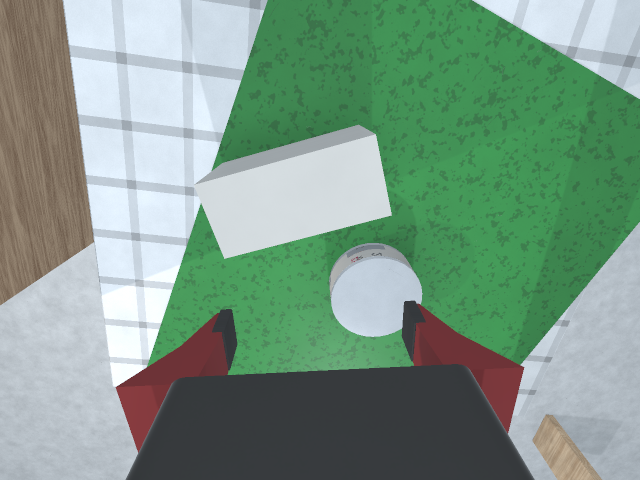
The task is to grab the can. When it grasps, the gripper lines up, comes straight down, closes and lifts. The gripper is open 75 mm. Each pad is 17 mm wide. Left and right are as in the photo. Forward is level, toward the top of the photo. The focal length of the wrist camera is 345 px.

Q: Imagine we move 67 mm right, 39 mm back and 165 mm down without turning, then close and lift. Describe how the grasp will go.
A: A finger hits the can on the way in.
